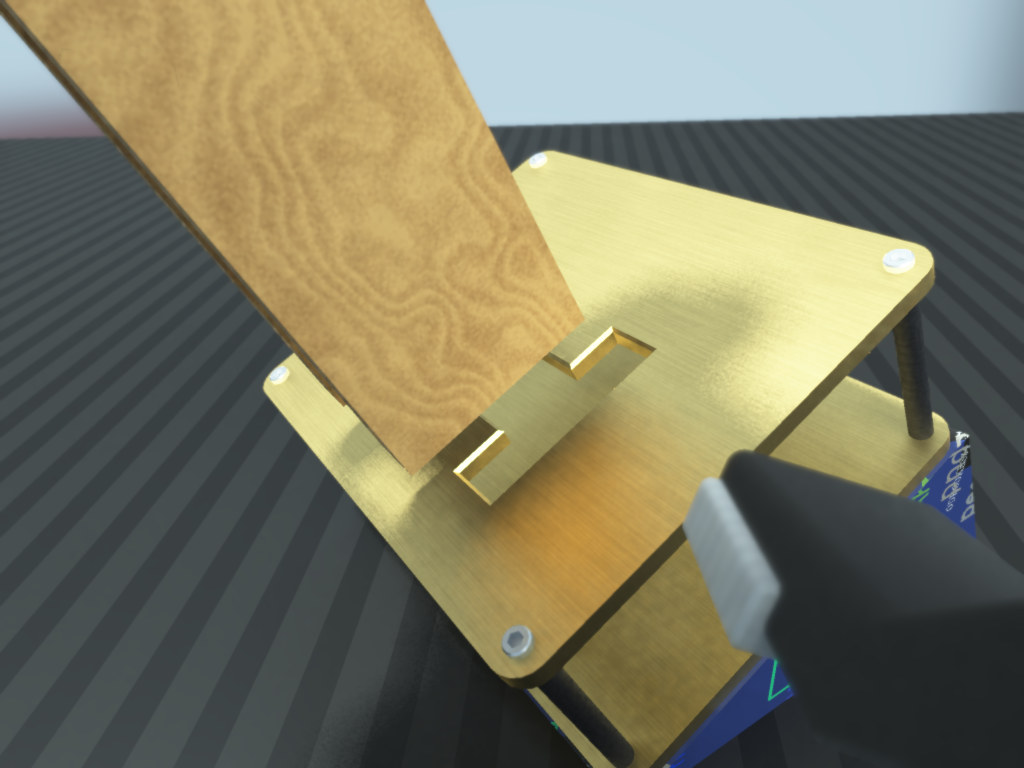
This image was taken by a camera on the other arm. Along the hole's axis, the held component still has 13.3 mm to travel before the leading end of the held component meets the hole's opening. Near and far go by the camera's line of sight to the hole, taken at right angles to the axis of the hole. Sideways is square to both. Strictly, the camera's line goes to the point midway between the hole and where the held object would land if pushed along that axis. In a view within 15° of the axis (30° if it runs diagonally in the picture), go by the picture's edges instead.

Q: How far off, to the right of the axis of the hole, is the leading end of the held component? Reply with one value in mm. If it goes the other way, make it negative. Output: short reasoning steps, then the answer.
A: Tip at [443, 354], hole at [511, 381]
Gap along the axis ≈ 13.3 mm
Pushed straight in, it lands at [473, 398]
Its miss has a component of 40.8 px left
Scale that way ≈ 4.85 px/mm
Offset = 40.8 / 4.85 = 8.4 mm
Answer: -8.4
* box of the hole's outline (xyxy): [395, 293, 645, 489]
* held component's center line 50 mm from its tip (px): [292, 136]
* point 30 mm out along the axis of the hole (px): [442, 272]
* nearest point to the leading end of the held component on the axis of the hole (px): [483, 336]
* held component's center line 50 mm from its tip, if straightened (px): [292, 136]
